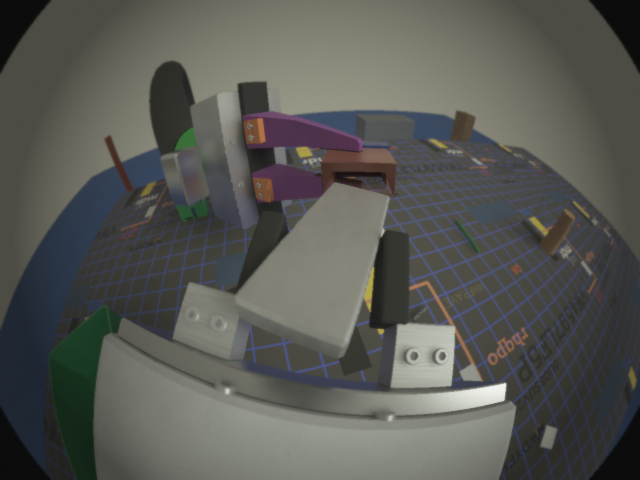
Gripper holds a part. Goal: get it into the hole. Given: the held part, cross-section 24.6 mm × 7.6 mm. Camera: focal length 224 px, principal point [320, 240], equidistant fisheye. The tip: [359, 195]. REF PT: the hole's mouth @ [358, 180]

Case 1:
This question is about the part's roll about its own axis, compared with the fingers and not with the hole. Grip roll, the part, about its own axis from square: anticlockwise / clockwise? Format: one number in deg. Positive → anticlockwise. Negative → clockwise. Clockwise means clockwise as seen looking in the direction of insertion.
0
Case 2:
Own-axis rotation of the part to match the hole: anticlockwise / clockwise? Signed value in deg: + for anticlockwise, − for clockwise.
9
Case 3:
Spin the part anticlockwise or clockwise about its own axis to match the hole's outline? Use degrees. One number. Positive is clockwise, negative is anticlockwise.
-9
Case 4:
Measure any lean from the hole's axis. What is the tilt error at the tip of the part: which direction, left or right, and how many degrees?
Right, 12°
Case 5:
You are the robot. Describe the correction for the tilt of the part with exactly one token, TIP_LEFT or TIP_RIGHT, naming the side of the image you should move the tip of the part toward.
TIP_LEFT
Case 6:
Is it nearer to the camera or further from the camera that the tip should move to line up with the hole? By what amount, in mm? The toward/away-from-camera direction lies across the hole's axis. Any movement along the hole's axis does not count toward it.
nearer, 3 mm
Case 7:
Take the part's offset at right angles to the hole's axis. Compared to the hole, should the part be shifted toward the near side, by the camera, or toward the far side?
Toward the near side, 3 mm.
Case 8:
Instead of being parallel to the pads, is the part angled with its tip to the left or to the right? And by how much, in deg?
right, 13 deg
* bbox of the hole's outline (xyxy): [330, 171, 386, 189]
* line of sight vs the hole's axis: 19 deg
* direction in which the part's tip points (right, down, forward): [0.35, -0.54, 0.76]
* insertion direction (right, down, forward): [0.15, -0.56, 0.81]
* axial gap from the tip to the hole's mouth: 11 mm
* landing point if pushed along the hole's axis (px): [359, 186]
